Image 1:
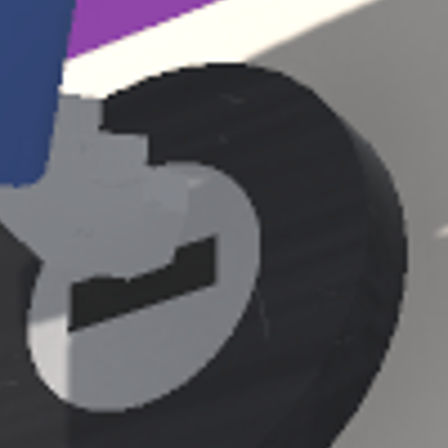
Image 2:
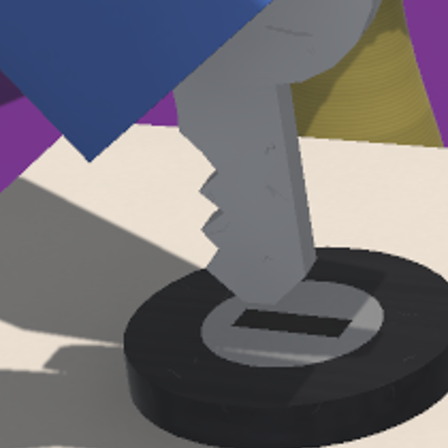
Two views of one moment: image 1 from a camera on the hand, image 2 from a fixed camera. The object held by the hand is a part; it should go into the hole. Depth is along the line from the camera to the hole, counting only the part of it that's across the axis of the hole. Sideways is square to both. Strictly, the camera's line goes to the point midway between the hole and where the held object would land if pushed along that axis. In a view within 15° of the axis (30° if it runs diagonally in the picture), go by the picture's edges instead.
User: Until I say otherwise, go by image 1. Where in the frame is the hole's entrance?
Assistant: [141, 284]
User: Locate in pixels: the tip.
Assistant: [150, 252]
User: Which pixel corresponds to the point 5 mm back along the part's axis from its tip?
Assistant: [97, 199]
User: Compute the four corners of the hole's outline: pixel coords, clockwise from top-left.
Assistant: [69, 284], [217, 233], [217, 284], [68, 334]
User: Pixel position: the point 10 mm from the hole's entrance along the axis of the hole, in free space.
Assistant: [33, 195]
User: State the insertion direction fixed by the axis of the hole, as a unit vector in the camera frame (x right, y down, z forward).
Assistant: [0.61, 0.51, 0.61]
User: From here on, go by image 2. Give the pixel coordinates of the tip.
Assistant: [264, 294]
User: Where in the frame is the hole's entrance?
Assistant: [291, 323]
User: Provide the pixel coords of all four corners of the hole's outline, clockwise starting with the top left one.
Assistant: [246, 308], [353, 320], [338, 338], [230, 326]
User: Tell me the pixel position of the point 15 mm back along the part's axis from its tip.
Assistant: [238, 133]
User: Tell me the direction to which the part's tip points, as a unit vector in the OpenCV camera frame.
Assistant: [0.17, 0.78, 0.61]
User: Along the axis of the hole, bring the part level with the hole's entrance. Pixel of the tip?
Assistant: [267, 320]
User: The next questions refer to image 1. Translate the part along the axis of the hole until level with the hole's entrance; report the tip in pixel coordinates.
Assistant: [175, 273]
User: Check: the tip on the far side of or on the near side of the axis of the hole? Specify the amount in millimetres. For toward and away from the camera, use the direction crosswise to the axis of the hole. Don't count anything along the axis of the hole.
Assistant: 1.4 mm to the near side
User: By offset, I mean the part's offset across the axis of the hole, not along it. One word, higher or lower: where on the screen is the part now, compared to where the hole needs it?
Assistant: higher
